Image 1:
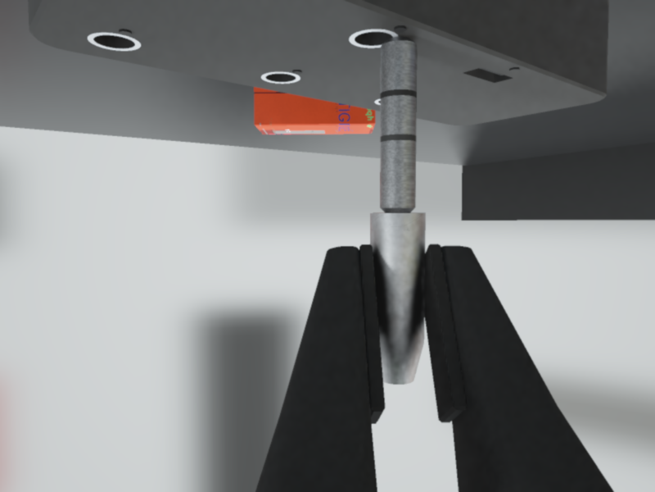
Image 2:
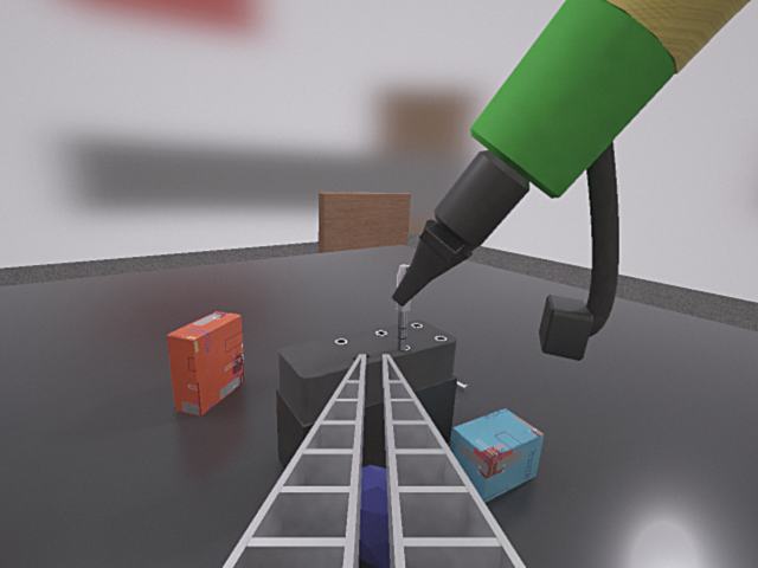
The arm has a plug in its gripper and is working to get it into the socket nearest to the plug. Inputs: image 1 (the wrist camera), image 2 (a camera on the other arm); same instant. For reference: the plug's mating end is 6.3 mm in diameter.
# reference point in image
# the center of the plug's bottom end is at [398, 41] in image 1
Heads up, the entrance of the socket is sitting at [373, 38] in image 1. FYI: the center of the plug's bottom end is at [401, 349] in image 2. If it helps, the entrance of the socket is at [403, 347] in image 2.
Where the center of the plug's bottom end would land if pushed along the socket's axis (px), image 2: [401, 349]
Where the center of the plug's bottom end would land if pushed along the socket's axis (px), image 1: [398, 39]
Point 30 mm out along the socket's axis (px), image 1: [373, 211]
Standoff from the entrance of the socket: 0 mm
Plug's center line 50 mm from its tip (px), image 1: [396, 322]
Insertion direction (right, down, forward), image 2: [-0.04, 0.96, 0.28]

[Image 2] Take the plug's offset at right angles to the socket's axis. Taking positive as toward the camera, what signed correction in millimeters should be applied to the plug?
-4 mm
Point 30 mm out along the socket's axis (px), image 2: [406, 307]

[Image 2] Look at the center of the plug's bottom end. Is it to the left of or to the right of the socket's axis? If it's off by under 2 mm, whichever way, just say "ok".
ok

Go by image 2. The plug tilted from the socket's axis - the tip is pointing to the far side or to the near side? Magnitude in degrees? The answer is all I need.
0 degrees

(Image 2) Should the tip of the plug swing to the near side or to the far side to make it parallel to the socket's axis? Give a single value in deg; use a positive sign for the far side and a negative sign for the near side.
0

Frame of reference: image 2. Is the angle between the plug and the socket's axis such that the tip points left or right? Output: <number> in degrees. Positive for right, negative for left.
1

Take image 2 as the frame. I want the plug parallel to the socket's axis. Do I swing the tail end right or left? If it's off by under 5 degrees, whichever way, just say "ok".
ok

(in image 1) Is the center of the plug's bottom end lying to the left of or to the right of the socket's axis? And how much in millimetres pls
Right, 4 mm

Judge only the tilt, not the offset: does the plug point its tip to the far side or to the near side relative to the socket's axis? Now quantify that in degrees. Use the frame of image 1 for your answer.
Near side, 2 degrees

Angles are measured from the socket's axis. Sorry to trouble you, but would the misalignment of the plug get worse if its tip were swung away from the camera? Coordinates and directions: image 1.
No

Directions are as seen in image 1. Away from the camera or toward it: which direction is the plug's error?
Away from the camera.

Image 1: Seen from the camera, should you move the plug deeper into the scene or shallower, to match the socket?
Shallower
